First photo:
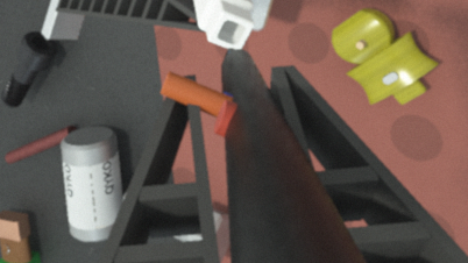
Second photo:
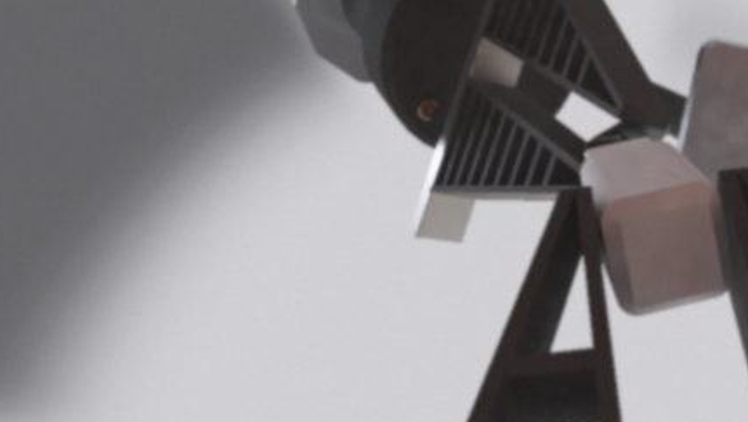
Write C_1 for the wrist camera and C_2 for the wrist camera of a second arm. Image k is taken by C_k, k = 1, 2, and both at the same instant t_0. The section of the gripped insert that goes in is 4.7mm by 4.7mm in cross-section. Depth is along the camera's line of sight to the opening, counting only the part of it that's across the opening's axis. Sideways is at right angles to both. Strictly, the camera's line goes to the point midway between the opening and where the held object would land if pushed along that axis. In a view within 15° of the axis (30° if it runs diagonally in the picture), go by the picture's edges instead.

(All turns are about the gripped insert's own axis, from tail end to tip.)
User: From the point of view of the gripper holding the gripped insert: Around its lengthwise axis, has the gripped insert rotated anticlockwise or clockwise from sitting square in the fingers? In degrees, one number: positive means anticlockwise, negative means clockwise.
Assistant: -27.8
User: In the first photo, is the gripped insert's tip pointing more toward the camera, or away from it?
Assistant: Away
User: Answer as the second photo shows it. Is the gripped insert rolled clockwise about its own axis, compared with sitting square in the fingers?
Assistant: No
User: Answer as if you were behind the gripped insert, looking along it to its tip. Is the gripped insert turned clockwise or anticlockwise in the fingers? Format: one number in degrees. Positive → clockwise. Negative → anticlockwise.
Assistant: +27.8
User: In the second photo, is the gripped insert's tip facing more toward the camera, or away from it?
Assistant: Toward
